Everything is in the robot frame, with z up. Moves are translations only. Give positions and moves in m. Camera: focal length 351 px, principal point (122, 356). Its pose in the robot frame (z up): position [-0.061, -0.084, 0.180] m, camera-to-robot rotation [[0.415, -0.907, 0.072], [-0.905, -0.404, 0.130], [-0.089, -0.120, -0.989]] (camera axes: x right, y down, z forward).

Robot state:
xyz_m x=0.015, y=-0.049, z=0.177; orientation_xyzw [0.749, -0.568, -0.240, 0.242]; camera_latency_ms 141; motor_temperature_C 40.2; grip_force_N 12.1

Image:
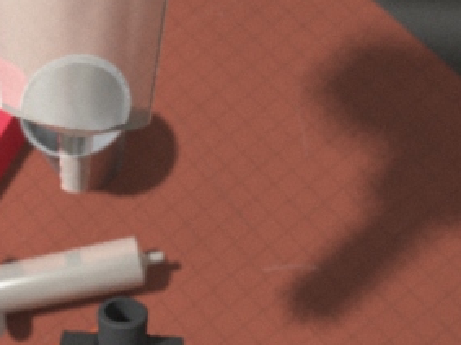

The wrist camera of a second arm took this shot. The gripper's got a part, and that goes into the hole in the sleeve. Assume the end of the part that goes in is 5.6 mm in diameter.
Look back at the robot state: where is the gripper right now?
x=0.015, y=-0.049, z=0.177
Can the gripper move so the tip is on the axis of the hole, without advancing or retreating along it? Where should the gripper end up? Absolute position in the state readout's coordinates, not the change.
x=0.014, y=-0.060, z=0.181
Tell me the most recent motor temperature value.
40.2 C
